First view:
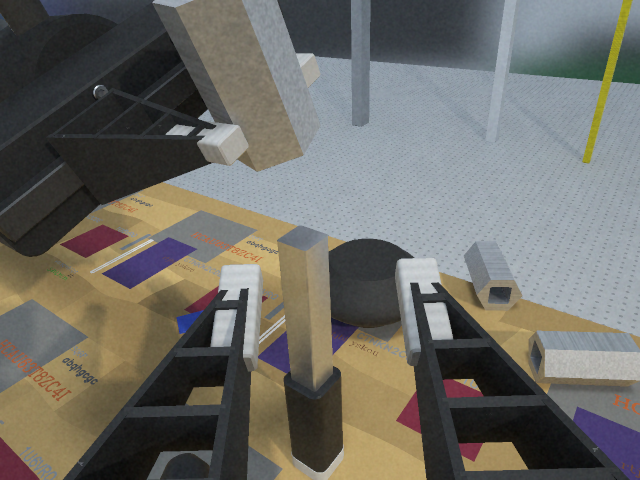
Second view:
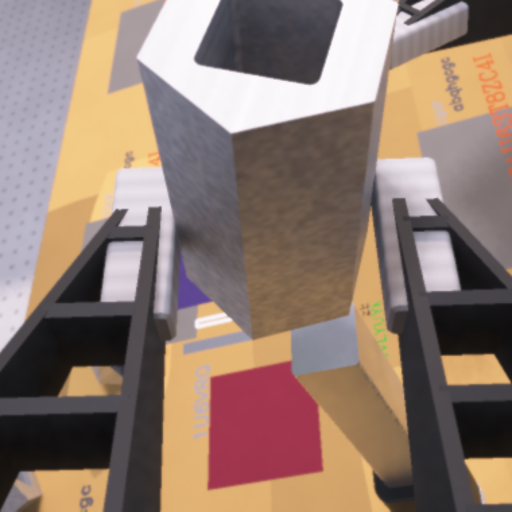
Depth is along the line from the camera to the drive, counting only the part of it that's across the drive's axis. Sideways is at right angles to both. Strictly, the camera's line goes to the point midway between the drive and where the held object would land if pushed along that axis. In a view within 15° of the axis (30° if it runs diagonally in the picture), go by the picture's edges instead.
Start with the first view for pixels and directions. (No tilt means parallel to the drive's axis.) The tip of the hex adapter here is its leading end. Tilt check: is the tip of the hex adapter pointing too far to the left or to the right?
right
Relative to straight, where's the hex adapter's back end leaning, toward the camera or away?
It's leaning toward the camera.
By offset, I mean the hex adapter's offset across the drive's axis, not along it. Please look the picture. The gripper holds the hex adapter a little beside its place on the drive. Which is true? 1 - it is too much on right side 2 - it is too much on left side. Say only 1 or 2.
2
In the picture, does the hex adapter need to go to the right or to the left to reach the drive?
It needs to go to the right.
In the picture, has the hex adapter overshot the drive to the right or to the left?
It has overshot to the left.
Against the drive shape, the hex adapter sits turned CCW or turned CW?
CW
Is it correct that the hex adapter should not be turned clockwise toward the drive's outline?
Yes
